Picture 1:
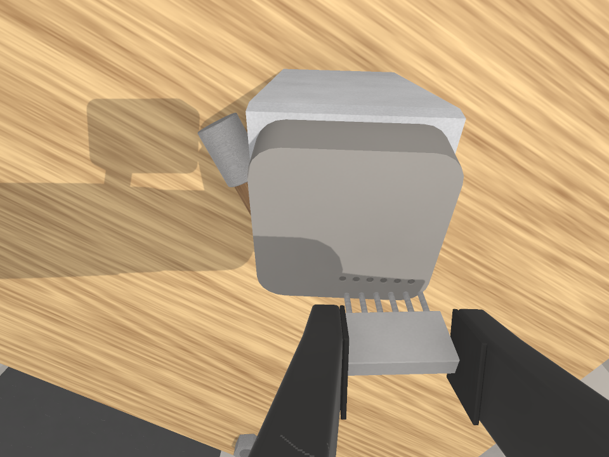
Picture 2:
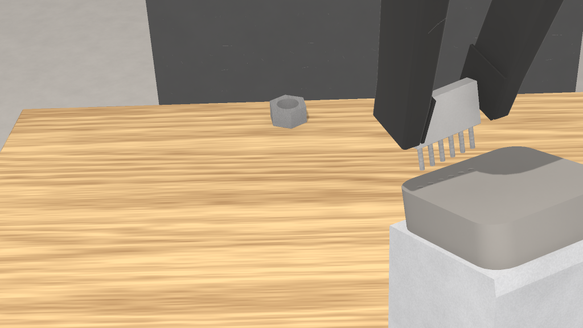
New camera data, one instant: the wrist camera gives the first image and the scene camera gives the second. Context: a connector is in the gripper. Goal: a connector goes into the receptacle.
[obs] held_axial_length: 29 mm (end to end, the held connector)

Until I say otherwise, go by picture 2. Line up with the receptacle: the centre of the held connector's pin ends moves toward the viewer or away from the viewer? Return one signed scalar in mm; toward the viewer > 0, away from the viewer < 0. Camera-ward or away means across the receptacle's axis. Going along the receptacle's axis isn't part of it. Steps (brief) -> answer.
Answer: Picture 2: leading end at (447, 158), receptacle at (445, 178)
Picture 1: leading end at (383, 294), receptacle at (376, 280)
Let g be the gap along the axis, d the offset away from picture 2's camera, and s the offset to the right in picture 2
s ≈ 1.7 mm
In picture 2 it looks 7.7 mm out along the axis: 0.93 g + 0.36 d = 7.7
In picture 1 it looks 1.6 mm across the axis (right is positive): -0.72 d - 0.69 s = 1.6
Solving: g = 9.8 mm, d = -3.9 mm
=> -3.9
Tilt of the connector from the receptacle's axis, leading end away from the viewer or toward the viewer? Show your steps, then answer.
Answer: If it were straight, the connector would be seen about 70° from end-on
It's seen about 64° from end-on
Its tail end leans 70 - 64 = 6° toward the viewer, so its leading end points away from the viewer
=> away
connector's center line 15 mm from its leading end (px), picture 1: (392, 328)
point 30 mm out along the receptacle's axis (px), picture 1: (386, 353)
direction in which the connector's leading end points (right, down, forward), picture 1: [-0.02, -0.59, 0.81]
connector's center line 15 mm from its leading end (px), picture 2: (443, 124)
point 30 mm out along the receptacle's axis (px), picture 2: (437, 108)
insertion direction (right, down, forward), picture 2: [0.16, 0.93, 0.32]
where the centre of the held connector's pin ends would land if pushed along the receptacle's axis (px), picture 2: (450, 181)
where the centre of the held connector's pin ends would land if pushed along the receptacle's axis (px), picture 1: (380, 273)
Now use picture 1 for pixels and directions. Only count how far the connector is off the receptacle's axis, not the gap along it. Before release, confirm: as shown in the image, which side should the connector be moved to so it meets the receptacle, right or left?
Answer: Left
